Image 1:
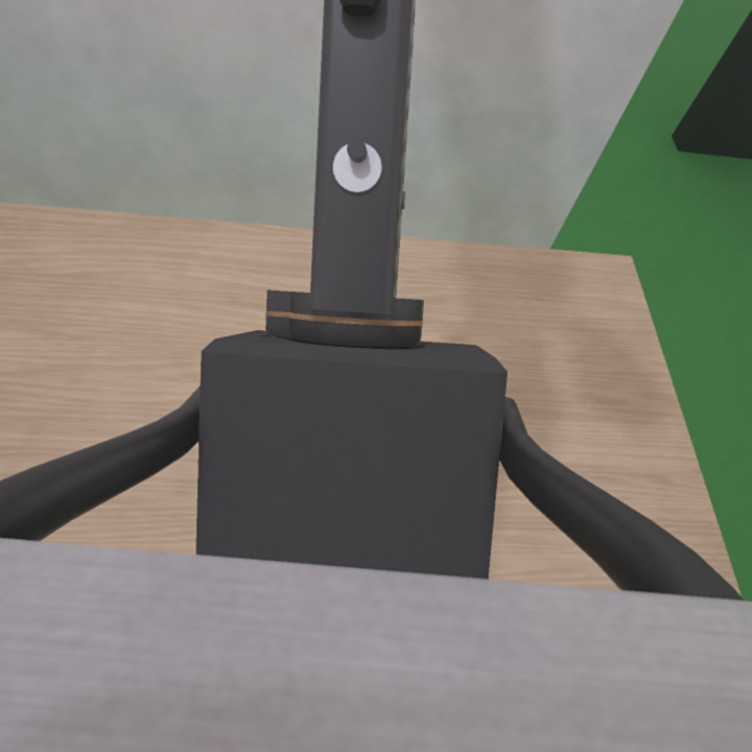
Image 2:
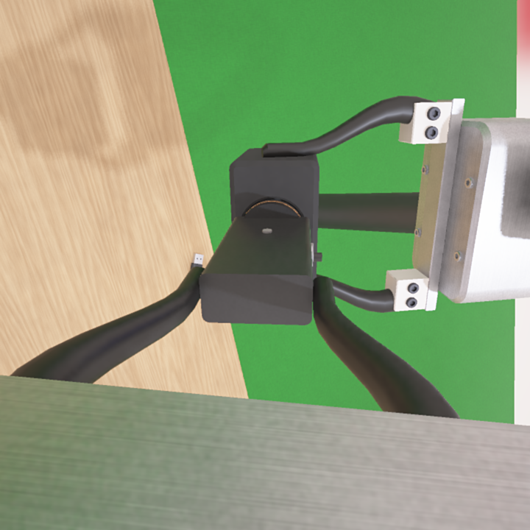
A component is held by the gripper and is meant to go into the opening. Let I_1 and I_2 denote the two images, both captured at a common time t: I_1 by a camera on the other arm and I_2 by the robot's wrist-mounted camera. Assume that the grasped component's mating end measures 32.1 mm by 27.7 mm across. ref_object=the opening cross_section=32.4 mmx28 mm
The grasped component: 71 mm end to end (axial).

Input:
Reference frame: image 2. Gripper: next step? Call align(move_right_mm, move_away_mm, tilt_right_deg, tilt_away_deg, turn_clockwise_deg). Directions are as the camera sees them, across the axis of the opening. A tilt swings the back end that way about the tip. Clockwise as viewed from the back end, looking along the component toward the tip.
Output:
align(0.0, 0.1, 0, 0, 0)
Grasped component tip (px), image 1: (355, 340)
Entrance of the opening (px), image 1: (354, 341)
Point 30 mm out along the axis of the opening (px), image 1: (363, 194)
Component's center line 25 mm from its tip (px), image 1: (362, 219)
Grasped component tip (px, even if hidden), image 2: (272, 230)
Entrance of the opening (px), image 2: (272, 230)
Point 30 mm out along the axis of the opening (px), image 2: (267, 252)
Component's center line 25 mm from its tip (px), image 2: (268, 248)
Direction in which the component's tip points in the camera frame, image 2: [0.08, -0.36, 0.93]
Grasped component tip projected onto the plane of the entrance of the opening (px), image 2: (272, 230)
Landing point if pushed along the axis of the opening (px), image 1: (355, 341)
